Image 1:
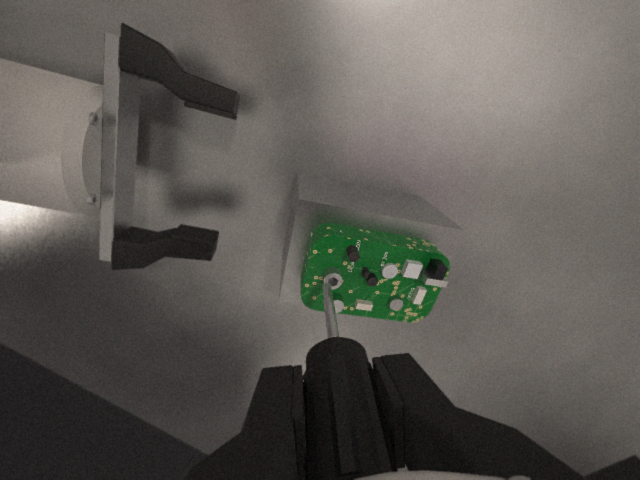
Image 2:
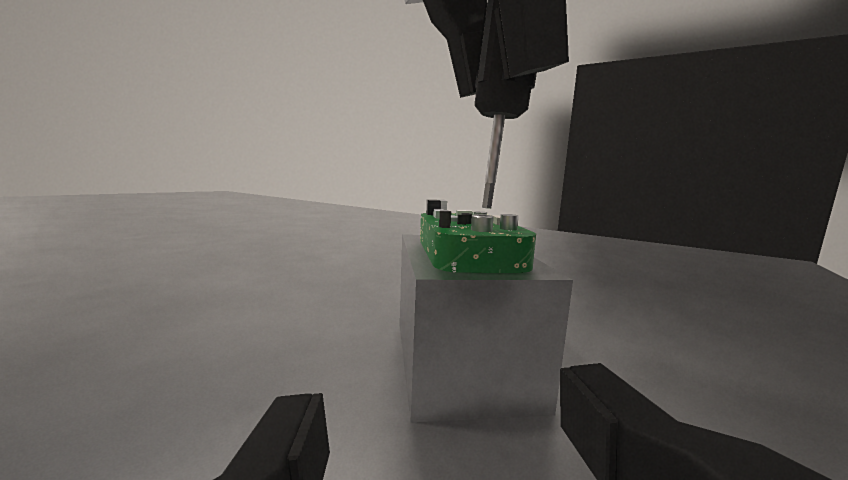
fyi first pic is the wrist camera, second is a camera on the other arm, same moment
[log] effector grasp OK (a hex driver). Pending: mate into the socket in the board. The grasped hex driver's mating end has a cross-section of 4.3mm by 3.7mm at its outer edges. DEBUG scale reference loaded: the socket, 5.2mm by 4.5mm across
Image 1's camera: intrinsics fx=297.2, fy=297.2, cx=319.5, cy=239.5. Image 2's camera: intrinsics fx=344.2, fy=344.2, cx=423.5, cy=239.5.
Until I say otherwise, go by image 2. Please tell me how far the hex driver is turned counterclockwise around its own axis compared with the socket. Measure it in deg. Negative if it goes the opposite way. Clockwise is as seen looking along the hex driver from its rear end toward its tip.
15
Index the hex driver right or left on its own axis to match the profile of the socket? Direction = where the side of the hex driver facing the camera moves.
left
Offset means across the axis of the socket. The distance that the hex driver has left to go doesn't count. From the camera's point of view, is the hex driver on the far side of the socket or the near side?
The near side
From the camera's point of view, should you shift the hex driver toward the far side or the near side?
The far side
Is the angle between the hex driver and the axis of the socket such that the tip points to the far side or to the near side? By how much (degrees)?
near side, 1°
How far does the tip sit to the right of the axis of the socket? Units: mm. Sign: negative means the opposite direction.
1
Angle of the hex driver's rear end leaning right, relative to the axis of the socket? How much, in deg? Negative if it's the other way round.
4
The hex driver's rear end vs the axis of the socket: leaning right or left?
right
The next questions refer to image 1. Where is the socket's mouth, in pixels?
(332, 282)
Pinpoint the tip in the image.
(326, 286)
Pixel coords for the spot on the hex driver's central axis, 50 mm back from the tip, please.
(340, 392)
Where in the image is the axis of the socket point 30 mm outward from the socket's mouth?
(342, 328)
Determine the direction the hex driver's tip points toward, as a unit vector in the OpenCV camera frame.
[-0.06, -0.49, 0.87]
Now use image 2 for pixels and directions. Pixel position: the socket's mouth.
(482, 215)
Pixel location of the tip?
(486, 208)
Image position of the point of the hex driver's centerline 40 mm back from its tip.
(501, 102)
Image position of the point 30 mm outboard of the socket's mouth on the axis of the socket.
(488, 139)
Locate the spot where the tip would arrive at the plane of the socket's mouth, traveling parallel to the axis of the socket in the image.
(485, 216)
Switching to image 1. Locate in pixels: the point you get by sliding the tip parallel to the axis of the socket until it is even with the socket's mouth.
(325, 281)
